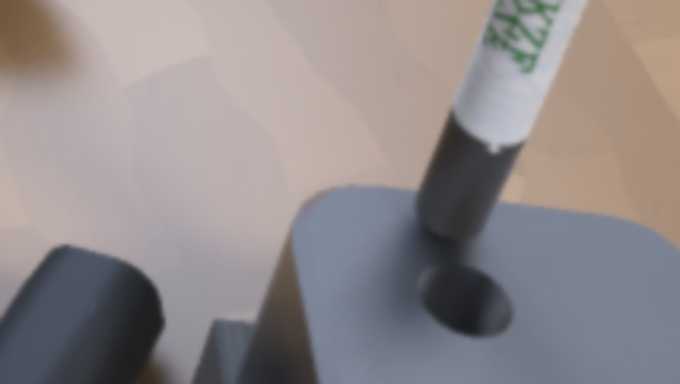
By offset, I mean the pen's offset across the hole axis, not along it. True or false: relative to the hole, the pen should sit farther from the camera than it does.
False
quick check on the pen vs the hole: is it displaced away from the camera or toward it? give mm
away from the camera, 9.4 mm
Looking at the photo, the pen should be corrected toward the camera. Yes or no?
Yes
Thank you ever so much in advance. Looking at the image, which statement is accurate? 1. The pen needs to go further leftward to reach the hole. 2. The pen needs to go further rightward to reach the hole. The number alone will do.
2
